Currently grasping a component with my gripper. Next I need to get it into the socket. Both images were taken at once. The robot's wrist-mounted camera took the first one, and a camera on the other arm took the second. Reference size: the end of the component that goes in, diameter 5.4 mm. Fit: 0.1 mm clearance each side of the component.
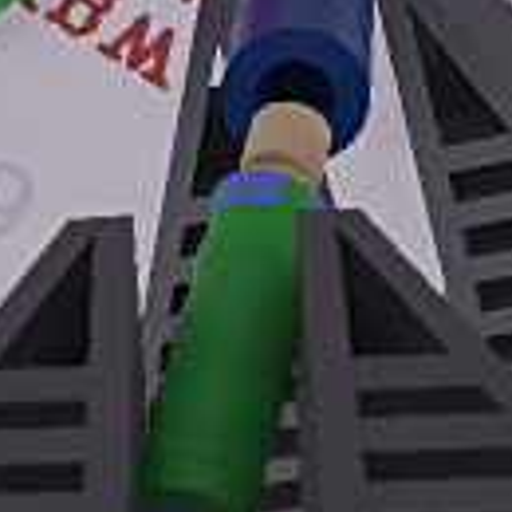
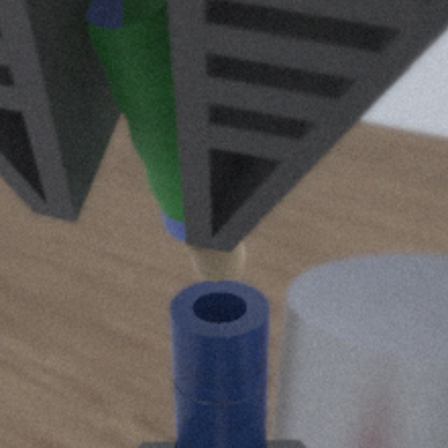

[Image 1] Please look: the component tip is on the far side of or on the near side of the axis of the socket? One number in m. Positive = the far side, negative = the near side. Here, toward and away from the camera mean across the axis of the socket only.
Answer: -0.0001
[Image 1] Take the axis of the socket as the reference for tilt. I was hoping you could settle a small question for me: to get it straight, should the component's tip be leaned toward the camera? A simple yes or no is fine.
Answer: No
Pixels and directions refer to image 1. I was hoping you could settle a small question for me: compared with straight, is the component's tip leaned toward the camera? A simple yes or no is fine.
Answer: Yes
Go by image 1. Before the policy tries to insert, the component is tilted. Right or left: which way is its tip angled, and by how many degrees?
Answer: Right, 6 degrees
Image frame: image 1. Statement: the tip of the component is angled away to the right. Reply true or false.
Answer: true
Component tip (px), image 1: (292, 129)
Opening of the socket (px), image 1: (294, 97)
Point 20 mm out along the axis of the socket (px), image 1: (279, 228)
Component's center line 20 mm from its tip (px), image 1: (231, 358)
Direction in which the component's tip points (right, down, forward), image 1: [0.22, -0.70, 0.68]
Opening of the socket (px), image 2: (219, 307)
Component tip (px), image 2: (220, 261)
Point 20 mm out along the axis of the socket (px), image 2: (217, 128)
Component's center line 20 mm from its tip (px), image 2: (168, 115)
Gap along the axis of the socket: 0.0056 m
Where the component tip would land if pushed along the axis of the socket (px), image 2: (220, 307)
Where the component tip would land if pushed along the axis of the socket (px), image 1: (296, 96)
